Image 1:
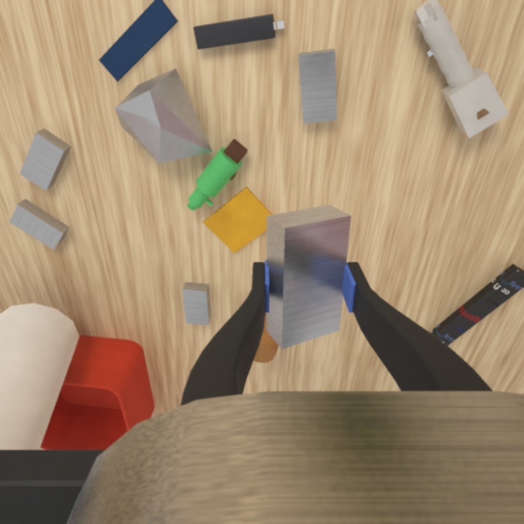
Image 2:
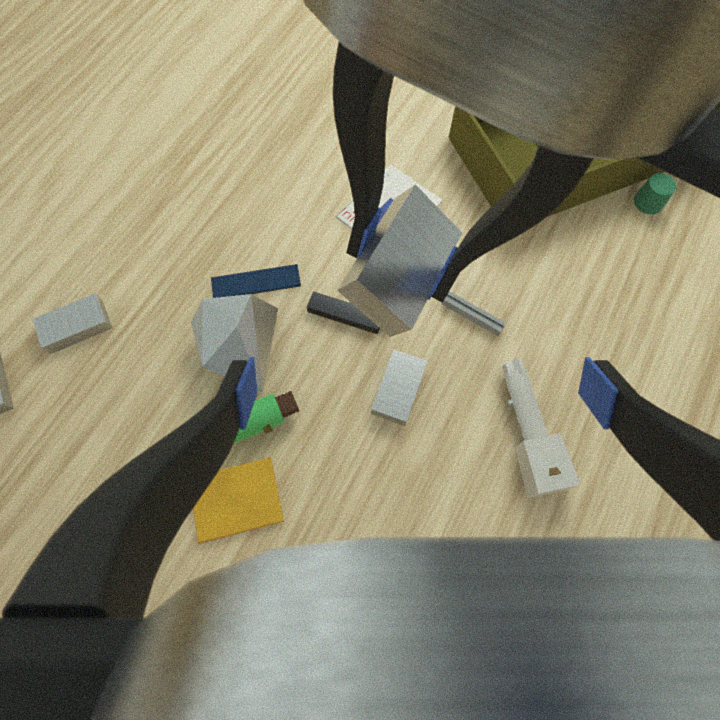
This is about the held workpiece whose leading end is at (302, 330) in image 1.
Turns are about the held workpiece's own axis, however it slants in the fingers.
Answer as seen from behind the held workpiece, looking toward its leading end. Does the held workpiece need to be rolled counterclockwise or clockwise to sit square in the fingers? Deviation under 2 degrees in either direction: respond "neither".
clockwise
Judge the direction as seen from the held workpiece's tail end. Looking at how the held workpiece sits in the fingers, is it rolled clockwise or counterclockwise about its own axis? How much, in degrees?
counterclockwise, 26 degrees
